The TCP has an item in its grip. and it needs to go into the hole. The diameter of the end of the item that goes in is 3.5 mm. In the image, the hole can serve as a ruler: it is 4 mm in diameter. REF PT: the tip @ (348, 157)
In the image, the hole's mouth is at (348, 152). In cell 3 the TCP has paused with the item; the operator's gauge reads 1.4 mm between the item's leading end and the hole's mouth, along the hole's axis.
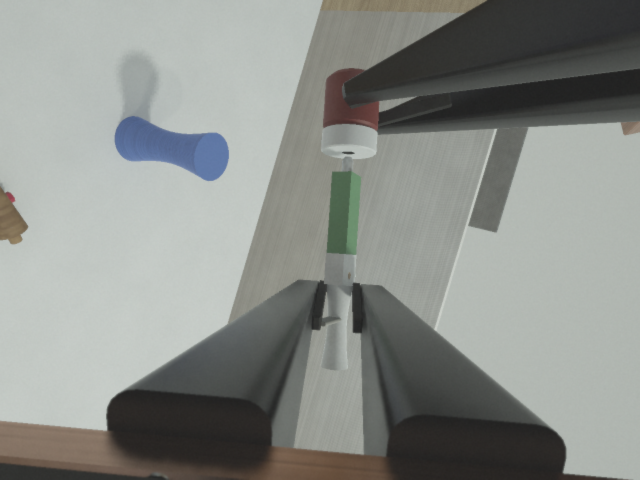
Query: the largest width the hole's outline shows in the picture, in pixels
13
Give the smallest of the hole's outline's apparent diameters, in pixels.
3
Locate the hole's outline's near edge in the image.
(348, 151)
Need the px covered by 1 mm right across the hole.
3.2
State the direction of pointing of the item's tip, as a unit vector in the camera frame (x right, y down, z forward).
[0.07, -1.00, 0.03]
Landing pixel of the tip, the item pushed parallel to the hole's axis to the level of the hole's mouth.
(348, 152)
